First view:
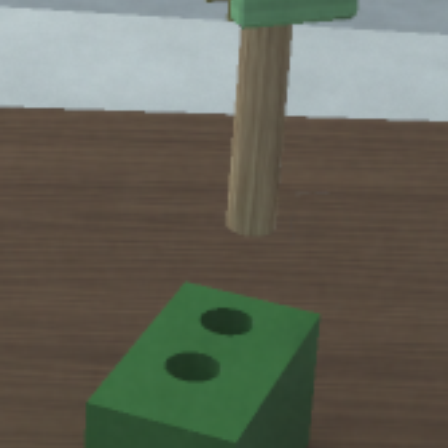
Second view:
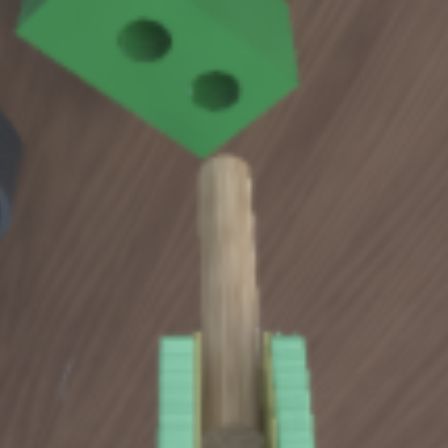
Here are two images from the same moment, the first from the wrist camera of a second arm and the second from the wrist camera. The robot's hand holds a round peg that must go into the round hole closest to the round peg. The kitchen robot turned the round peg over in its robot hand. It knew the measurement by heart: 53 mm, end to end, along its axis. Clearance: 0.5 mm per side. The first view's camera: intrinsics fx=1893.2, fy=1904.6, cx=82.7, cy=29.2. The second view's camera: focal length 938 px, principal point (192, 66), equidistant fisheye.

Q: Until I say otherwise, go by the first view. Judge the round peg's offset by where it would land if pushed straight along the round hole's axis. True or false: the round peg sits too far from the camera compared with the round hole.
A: True
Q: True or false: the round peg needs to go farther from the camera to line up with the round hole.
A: False
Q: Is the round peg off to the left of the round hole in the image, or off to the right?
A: It's off to the right.
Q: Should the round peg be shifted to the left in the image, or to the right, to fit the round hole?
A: It should be shifted to the left.
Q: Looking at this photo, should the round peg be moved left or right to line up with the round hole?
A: It should be moved left.
